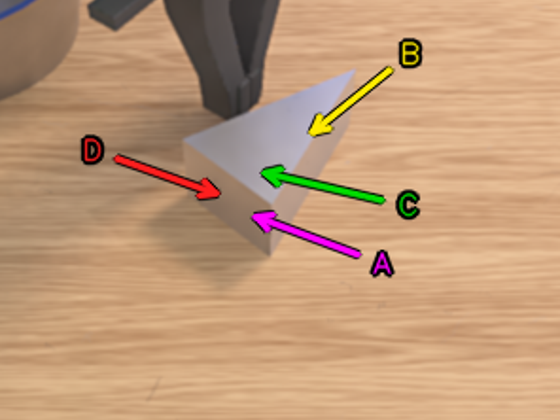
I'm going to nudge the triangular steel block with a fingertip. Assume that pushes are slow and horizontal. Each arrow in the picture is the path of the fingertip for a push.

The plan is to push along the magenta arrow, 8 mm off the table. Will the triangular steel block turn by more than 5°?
Yes.
